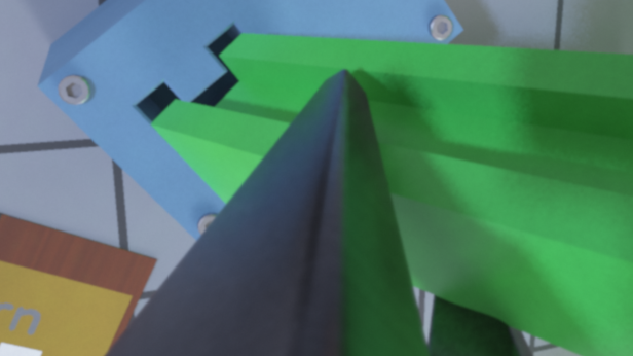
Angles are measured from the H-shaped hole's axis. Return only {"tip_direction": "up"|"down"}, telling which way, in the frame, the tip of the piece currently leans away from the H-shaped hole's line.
{"tip_direction": "down"}
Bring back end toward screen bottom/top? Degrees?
Toward screen bottom, 4°
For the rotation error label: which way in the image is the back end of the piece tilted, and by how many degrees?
Right, 19°
